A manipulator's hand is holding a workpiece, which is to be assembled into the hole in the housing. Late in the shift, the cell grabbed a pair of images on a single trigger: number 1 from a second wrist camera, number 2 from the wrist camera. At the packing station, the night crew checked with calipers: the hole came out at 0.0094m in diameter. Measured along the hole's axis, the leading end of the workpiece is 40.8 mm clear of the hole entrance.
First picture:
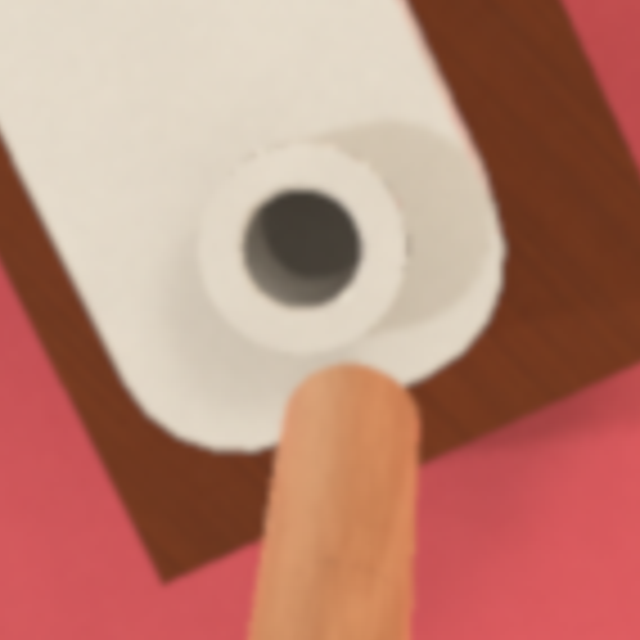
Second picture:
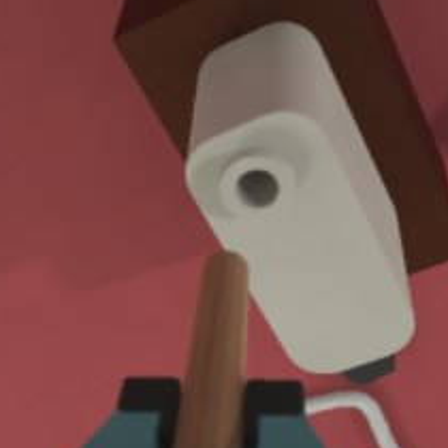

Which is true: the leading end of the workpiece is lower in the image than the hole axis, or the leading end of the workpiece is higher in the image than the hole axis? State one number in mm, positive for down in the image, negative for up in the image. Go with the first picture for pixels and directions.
7.6

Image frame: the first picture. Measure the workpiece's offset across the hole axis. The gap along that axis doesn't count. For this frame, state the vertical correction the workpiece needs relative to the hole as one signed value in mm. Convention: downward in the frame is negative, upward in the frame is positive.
+7.6 mm

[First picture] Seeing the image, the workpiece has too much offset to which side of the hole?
The right

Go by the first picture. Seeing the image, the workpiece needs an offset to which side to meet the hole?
The left

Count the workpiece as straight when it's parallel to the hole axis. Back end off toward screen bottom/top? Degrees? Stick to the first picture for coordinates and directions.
Toward screen bottom, 14.0°

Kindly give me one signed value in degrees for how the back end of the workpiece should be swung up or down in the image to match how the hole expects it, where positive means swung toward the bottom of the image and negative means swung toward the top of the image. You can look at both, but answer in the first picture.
-14.0°

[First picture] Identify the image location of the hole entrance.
x=302, y=249

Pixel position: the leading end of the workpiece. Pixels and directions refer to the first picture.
x=350, y=426

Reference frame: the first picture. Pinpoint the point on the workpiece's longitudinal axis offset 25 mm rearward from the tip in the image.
x=333, y=599

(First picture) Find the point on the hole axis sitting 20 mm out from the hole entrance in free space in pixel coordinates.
x=288, y=274

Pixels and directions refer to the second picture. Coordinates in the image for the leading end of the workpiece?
x=225, y=272

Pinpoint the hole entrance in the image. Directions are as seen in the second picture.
x=257, y=189

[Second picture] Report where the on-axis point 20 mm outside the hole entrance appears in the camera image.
x=255, y=242

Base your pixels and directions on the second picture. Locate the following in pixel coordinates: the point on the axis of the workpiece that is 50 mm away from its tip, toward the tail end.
x=211, y=414

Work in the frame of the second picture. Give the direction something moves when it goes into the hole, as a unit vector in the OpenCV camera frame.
[0.05, -0.64, 0.76]

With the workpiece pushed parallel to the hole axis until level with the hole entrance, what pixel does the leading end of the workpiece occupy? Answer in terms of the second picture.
x=233, y=158

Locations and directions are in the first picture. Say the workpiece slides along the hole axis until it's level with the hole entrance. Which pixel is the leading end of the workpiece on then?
x=367, y=347

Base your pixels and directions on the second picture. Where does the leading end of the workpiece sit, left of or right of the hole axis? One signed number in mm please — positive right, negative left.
-5.4

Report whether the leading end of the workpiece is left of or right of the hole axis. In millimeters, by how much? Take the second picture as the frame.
left, 5.4 mm
